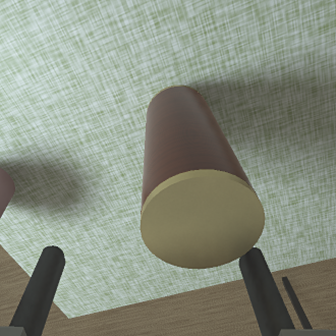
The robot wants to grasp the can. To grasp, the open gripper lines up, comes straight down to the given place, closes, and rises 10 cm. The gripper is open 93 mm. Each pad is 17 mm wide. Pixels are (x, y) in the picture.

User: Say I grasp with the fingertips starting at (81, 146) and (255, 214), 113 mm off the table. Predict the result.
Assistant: It's held firmly, and lifts cleanly.
